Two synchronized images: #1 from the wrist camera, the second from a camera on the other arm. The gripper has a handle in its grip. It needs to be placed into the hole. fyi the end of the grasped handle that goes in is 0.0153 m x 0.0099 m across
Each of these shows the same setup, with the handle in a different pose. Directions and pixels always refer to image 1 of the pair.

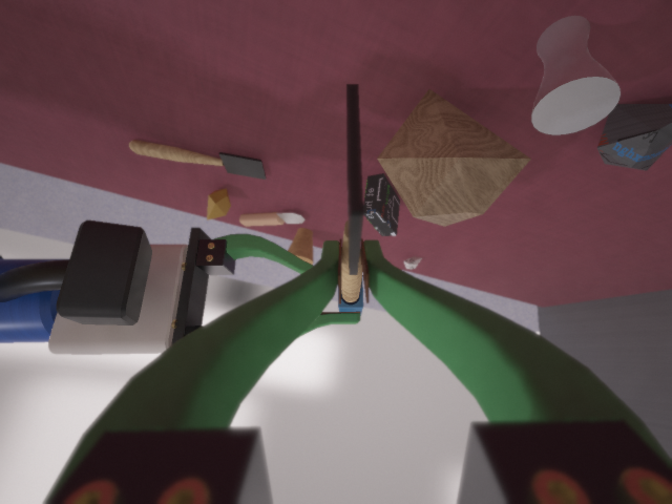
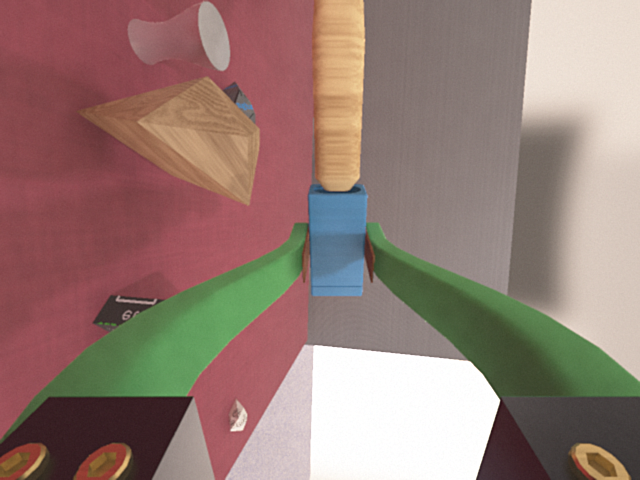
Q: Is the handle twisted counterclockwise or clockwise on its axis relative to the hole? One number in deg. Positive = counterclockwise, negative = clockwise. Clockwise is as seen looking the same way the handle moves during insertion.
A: 0
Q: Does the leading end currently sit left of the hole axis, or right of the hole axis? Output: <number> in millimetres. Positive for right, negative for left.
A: 0
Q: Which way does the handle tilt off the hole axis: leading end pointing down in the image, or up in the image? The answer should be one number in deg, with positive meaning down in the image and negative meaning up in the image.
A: 0
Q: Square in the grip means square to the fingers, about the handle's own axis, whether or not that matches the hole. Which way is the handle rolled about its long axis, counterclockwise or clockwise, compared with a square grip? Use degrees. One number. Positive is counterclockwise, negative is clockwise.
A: 0
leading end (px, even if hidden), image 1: (350,290)

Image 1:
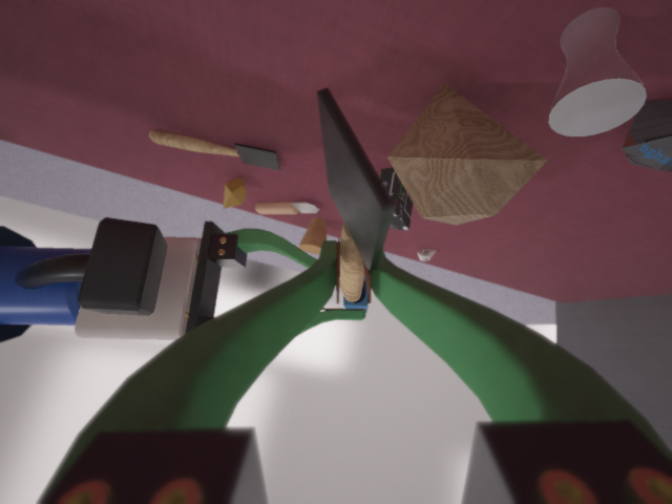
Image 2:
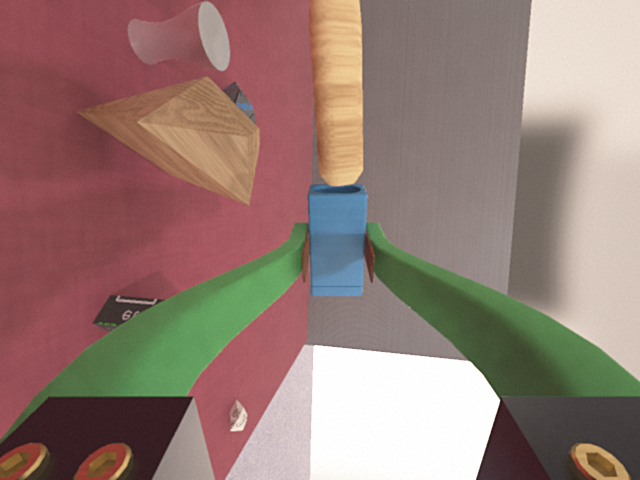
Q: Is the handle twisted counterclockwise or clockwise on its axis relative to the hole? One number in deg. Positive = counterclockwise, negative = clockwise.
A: 26
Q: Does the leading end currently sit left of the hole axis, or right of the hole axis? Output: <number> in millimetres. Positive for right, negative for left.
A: -3
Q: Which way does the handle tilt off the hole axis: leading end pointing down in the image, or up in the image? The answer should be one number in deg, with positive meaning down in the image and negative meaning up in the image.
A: 3
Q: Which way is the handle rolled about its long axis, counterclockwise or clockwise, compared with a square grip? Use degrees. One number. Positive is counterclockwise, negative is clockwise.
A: 24
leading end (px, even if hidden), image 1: (350,290)
